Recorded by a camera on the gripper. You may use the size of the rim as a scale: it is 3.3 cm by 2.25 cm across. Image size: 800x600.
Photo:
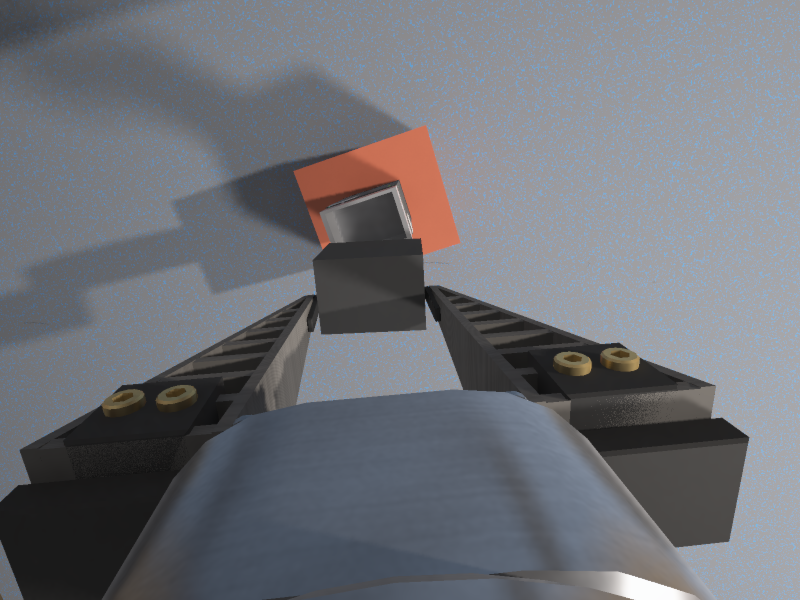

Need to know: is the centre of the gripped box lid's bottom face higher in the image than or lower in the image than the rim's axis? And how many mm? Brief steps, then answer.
Leading end at [377, 272], rim at [366, 226]
Gap along the axis ≈ 0.8 mm
Pushed straight on, it lands at [377, 272]
Its miss has a component of 46.4 px down in the image
Scale that way ≈ 2.36 px/mm
Offset = 46.4 / 2.36 = 19.7 mm
Final answer: 19.7 mm lower

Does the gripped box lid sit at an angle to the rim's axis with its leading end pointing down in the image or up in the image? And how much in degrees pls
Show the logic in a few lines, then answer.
Leading end at [377, 272]
30 mm back along its center line: [371, 293]
If it were straight, that would be at [372, 291]
The difference has a component of 2.0 px down in the image
At about 2.68 px/mm, that's 2.0 / 2.68 = 0.7 mm
Its back end leans asin(0.7 / 30) = 1° that way, so its leading end points up in the image
Final answer: 1° up

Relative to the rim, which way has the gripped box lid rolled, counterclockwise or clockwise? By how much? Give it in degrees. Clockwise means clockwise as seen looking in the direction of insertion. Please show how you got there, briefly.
Across its leading end, its midline runs from [332, 275] to [422, 270]
Matched to the rim, that would run from [335, 286] to [420, 259]
So it's rolled about 15° clockwise
Final answer: 15° clockwise

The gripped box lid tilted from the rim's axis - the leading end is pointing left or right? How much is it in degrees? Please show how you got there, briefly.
Leading end at [377, 272]
30 mm back along its center line: [371, 293]
If it were straight, that would be at [372, 291]
The difference has a component of 1.2 px left
At about 2.78 px/mm, that's 1.2 / 2.78 = 0.4 mm
Its back end leans asin(0.4 / 30) = 1° that way, so its leading end points right
Final answer: 1° right
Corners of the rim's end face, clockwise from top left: [319, 212], [395, 186], [412, 239], [338, 263]
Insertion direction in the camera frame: [0.02, -0.27, 0.96]
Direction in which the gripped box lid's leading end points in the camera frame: [0.03, -0.29, 0.96]
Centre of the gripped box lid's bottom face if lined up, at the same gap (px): [366, 226]
